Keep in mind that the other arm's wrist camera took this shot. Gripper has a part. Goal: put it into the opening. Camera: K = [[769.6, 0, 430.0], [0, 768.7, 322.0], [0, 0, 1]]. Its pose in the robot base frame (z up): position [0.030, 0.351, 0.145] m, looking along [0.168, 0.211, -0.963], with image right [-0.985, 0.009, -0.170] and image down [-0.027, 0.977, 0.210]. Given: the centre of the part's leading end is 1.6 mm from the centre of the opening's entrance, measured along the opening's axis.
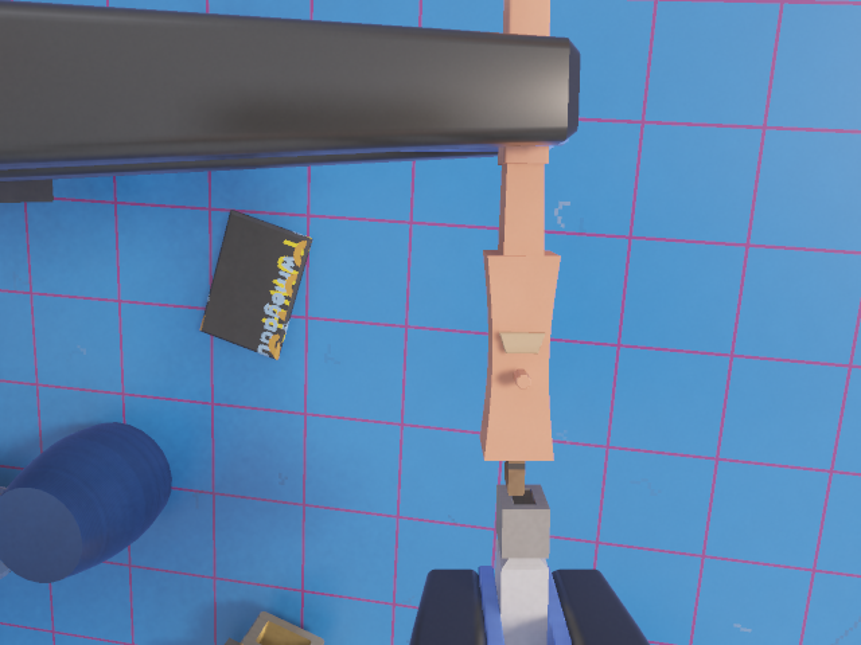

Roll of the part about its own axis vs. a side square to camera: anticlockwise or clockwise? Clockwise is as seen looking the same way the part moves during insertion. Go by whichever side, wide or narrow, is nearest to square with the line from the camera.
Anticlockwise
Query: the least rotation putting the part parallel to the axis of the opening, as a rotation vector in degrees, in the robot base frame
[1, 0, 0]
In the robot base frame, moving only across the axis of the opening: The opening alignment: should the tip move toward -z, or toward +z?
-z
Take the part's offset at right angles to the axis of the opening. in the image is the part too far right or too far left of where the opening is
too far left
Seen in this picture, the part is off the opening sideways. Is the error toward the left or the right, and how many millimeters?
Toward the left, 0.9 mm
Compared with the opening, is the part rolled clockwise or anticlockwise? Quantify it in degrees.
0°
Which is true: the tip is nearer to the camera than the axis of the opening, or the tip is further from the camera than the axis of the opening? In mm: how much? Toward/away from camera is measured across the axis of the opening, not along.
2.2 mm nearer
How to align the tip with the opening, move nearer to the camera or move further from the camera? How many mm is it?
2.2 mm further
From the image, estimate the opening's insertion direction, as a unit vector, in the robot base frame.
[0.00, 1.00, 0.05]
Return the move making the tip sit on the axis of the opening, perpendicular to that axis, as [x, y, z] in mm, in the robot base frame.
[-0.8, 0.1, -2.2]
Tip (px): [514, 489]
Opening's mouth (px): [522, 496]
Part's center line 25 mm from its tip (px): [519, 269]
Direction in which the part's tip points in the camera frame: [0.00, 0.99, 0.17]
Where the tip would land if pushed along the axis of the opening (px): [513, 503]
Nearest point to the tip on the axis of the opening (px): [522, 483]
